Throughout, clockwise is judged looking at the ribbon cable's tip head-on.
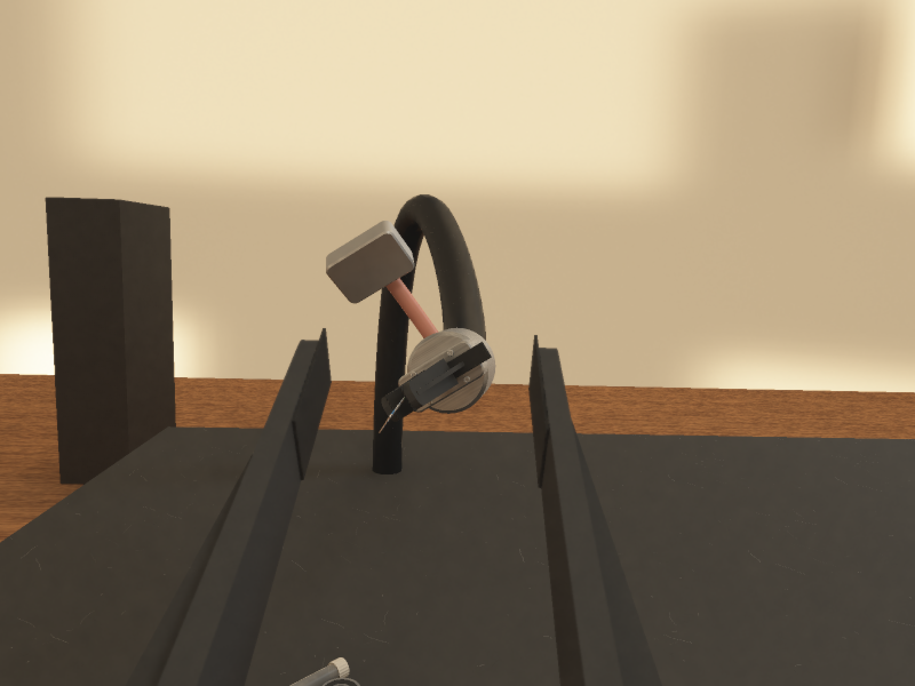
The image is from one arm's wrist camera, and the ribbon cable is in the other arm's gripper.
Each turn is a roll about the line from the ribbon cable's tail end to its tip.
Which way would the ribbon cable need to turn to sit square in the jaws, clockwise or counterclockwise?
clockwise
